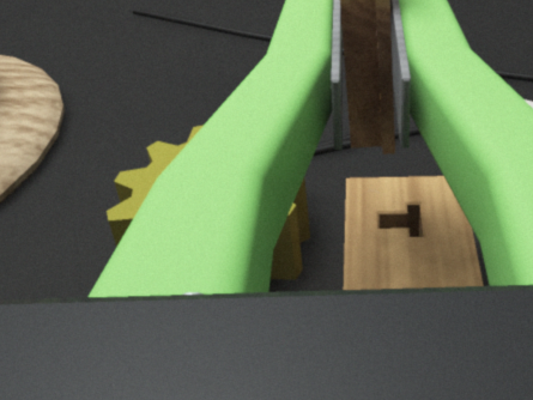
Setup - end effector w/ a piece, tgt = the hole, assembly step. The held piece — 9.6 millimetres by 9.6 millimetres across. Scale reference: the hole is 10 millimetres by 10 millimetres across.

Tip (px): (372, 141)
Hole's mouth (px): (400, 219)
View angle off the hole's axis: 43.8 deg
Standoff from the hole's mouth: 21.9 mm
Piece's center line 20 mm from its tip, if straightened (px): (370, 65)
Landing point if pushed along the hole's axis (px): (374, 212)

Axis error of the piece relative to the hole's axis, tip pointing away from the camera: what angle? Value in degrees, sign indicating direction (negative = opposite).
-1.5

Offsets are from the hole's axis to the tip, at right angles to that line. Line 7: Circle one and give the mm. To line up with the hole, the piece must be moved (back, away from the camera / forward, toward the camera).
Forward, toward the camera, 2.1 mm

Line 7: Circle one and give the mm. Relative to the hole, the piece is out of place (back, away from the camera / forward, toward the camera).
Back, away from the camera, 2.1 mm

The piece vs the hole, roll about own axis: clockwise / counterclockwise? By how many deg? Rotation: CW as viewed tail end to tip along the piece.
1.2 deg counterclockwise

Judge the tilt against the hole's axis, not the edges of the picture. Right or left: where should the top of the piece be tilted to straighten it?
right
